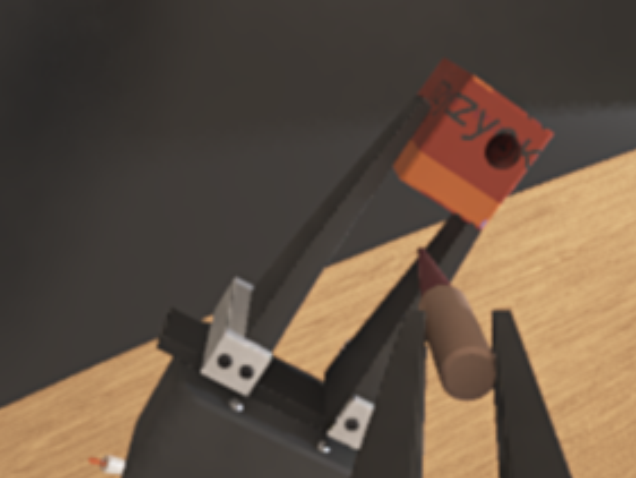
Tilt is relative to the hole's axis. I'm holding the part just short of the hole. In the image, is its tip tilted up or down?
Down
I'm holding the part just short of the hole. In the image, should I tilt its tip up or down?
Up
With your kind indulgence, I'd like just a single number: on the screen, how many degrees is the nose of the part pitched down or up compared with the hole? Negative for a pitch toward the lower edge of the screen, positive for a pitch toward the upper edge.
-3°
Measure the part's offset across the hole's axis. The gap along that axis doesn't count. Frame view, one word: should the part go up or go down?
up
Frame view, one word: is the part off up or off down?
down
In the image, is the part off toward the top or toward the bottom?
Bottom
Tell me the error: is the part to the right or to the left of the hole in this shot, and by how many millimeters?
To the left, 27.3 millimeters
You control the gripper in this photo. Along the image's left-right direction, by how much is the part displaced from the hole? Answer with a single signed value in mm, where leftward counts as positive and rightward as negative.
+27.3 mm
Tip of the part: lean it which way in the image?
Left
